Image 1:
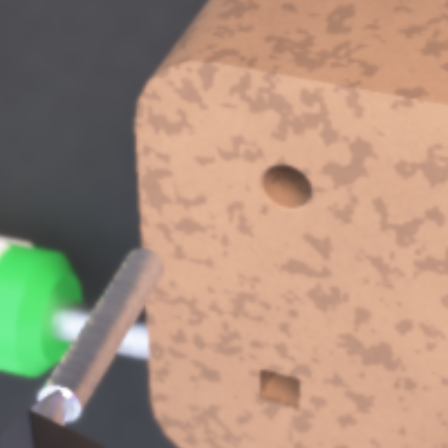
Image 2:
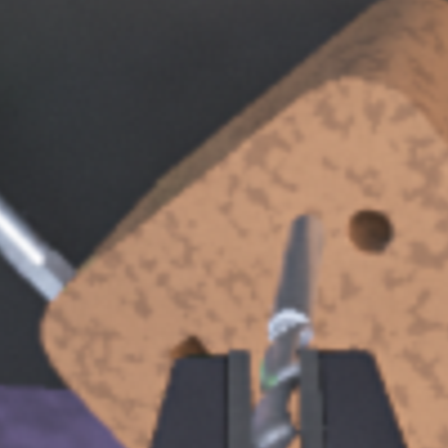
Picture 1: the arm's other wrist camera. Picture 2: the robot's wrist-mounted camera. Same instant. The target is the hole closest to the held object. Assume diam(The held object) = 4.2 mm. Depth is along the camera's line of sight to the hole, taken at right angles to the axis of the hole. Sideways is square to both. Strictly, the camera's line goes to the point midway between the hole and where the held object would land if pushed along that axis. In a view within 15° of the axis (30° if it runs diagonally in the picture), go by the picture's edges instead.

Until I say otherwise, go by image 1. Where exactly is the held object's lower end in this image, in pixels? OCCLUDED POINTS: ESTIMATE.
(146, 263)

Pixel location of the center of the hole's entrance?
(286, 188)

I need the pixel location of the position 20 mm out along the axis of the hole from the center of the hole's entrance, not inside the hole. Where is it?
(218, 300)

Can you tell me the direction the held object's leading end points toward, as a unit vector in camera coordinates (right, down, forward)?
[0.38, -0.62, 0.69]

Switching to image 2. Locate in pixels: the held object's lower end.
(306, 231)

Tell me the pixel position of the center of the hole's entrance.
(369, 232)

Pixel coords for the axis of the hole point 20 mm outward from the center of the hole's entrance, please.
(335, 300)

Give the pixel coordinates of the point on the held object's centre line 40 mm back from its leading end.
(278, 406)

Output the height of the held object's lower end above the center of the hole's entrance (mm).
19.7 mm

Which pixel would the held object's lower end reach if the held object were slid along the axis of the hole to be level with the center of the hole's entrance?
(343, 169)

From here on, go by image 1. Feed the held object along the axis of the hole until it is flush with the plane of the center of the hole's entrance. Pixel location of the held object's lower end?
(217, 156)

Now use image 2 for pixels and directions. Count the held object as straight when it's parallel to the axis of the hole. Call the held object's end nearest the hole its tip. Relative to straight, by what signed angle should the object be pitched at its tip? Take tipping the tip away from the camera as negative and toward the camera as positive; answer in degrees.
+5.3°

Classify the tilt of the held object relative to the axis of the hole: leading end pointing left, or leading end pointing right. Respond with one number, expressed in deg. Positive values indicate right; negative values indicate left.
-8.1

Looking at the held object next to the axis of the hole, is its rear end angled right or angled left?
Right

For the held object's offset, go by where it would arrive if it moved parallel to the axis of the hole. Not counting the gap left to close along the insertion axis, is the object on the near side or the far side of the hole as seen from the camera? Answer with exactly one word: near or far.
near

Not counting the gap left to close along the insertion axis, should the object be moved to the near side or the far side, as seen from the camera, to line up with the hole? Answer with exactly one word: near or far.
far

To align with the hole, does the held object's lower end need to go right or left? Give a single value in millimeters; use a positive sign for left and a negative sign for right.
-6.5
